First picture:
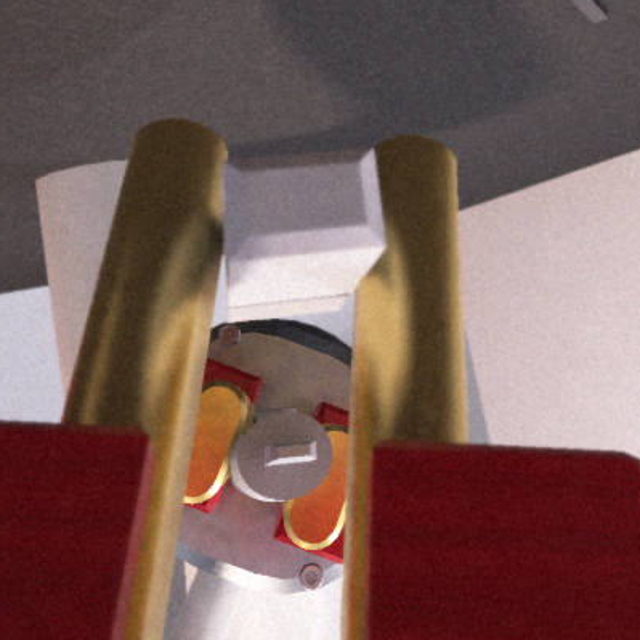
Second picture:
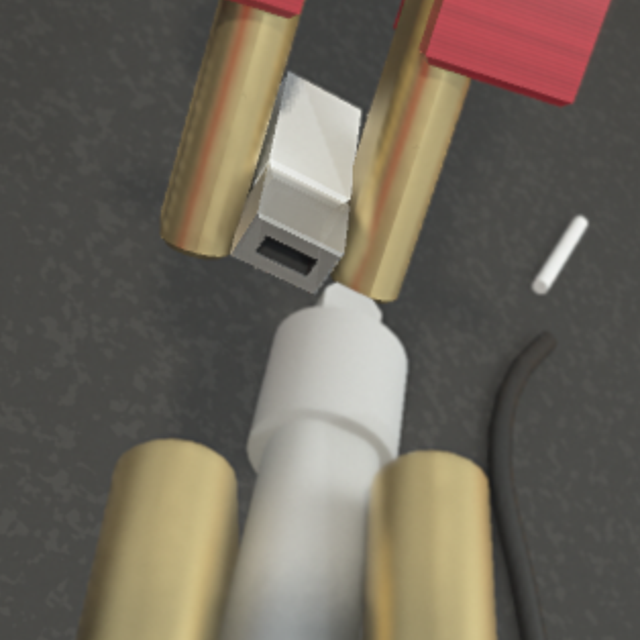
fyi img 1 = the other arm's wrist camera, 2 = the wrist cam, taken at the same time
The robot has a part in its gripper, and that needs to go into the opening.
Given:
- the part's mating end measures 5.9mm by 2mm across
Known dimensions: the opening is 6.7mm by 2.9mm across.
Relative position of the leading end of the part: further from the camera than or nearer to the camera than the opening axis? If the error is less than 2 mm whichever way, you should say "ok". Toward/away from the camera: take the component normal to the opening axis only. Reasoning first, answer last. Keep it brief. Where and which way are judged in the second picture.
Tip at (351, 296), opening at (286, 256)
Gap along the axis ≈ 24.1 mm
Pushed straight in, it lands at (365, 161)
Its miss has a component of 106.6 px nearer to the camera
Scale that way ≈ 7.0 px/mm
Offset = 106.6 / 7.0 = 15.2 mm
Final answer: nearer
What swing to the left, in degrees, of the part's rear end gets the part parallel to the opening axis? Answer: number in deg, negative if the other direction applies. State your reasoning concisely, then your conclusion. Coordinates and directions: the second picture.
Tip at (351, 296)
30 mm back along its center line: (311, 518)
If it were straight, that would be at (326, 535)
The difference has a component of 17.7 px to the left
At about 12.7 px/mm, that's 17.7 / 12.7 = 1.4 mm
Its rear end leans asin(1.4 / 30) = 3° that way, so its tip points to the right
Final answer: -3
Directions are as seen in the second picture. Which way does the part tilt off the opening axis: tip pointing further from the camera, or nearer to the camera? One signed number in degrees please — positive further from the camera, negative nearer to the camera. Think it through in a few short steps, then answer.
If it were straight, the part would be seen about 40° from end-on
It's seen about 36° from end-on
Its rear end leans 40 - 36 = 4° nearer to the camera, so its tip points further from the camera
Final answer: 4
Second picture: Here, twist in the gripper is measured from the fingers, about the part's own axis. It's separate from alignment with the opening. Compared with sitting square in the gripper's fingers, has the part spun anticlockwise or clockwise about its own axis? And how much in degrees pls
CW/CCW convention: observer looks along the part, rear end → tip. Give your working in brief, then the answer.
Across its tip, its midline runs from (333, 287) to (369, 304)
Square in the fingers, that would run from (331, 294) to (371, 298)
So it's rolled about 25° clockwise
Final answer: 25° clockwise
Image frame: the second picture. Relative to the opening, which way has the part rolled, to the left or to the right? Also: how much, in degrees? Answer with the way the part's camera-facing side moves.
2° left
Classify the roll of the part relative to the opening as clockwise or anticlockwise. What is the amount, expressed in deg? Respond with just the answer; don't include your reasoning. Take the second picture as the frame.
2° anticlockwise
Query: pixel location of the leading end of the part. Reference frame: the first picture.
(294, 451)
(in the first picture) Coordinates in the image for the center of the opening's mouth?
(281, 280)
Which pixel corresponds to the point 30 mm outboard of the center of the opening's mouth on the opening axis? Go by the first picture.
(269, 318)
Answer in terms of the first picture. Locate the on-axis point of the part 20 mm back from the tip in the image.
(277, 459)
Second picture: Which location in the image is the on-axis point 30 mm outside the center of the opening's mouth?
(254, 436)
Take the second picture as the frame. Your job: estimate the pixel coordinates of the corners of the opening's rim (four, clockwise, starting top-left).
(266, 236), (317, 260), (306, 276), (255, 252)
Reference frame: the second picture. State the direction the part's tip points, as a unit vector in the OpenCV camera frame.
[0.04, -0.61, 0.80]
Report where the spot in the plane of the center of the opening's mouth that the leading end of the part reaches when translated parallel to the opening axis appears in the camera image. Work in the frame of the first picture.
(309, 449)
